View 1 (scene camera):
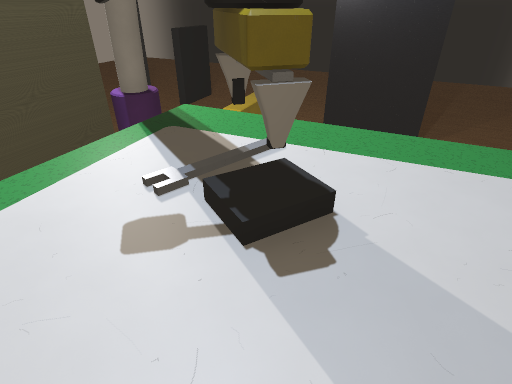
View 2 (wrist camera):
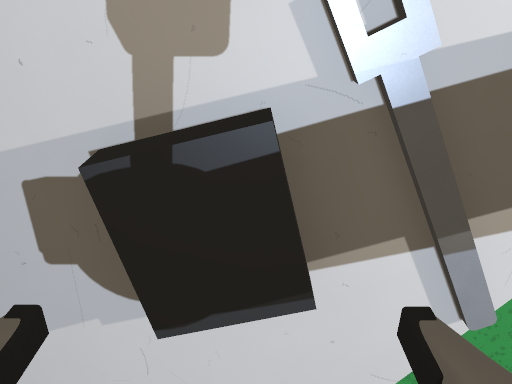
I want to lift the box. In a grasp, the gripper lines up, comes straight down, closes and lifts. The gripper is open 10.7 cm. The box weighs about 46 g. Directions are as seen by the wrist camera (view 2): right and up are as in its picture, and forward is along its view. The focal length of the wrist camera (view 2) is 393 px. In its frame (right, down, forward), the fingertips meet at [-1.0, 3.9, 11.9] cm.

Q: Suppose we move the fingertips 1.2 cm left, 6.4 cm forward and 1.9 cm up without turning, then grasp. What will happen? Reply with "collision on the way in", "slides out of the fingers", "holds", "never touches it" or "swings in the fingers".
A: holds
